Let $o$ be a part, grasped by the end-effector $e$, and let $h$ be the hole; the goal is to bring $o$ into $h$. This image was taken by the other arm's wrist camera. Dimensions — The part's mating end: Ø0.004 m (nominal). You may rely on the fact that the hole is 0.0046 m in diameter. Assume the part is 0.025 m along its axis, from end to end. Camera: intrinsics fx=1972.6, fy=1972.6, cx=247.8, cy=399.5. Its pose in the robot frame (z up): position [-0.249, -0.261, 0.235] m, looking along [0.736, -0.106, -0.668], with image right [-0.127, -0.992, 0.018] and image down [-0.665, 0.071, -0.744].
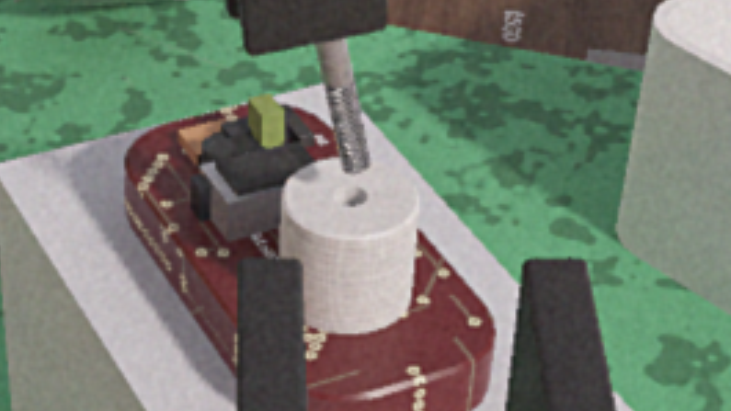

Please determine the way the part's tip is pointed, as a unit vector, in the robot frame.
[-0.14, -0.22, -0.97]
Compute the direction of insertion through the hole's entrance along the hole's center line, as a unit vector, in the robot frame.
[0.00, 0.00, -1.00]
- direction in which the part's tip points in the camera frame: [0.22, 0.80, 0.56]
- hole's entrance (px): [350, 195]
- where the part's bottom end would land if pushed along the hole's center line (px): [354, 202]
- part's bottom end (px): [356, 167]
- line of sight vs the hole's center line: 54°
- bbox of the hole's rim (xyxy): [333, 185, 368, 206]
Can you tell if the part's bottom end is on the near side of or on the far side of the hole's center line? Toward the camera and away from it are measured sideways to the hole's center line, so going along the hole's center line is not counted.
near side
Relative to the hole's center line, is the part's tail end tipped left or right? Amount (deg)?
14° left
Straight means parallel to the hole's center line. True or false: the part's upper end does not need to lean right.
false
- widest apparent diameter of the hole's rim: 35 px
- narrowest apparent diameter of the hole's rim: 21 px
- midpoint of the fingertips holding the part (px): [306, 22]
